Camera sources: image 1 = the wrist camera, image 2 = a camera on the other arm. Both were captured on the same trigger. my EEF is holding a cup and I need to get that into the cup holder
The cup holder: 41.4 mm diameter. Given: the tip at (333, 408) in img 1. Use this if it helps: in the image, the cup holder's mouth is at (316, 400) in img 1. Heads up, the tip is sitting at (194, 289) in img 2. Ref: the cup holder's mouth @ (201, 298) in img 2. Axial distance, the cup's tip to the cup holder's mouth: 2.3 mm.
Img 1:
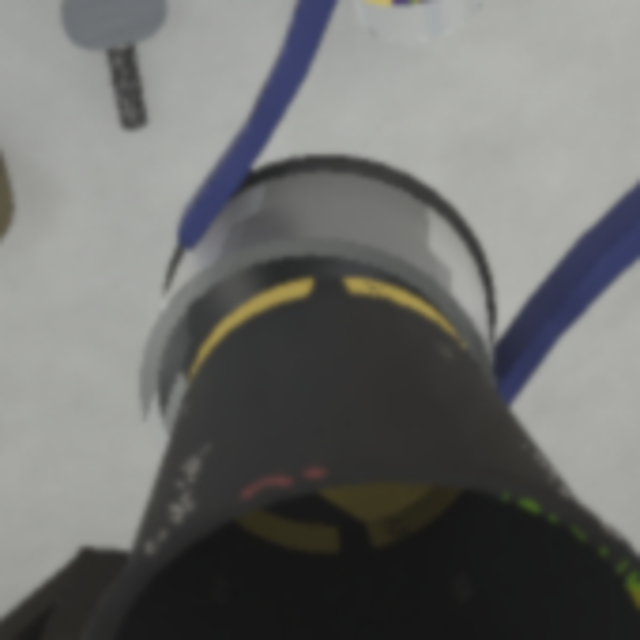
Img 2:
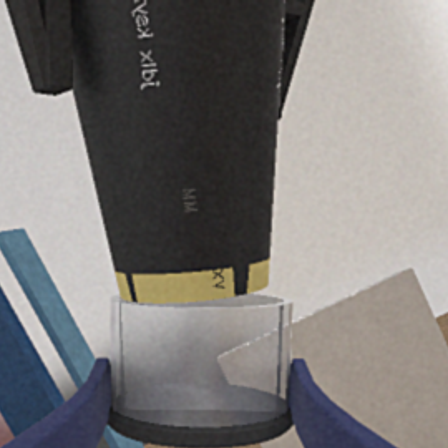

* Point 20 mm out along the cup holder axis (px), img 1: (305, 473)
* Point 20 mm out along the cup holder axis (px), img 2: (202, 217)
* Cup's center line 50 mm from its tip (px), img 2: (175, 72)
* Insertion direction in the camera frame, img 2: [-0.02, 0.98, 0.22]
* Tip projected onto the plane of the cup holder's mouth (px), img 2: (194, 298)
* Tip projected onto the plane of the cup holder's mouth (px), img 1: (334, 400)
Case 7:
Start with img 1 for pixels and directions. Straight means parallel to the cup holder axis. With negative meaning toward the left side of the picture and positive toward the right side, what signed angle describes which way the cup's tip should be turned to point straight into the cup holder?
+6.7°
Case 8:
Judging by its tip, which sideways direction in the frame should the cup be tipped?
Right
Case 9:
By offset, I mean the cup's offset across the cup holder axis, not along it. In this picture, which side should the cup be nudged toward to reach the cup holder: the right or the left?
It should be nudged toward the left.
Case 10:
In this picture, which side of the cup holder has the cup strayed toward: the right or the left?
It has strayed toward the right.
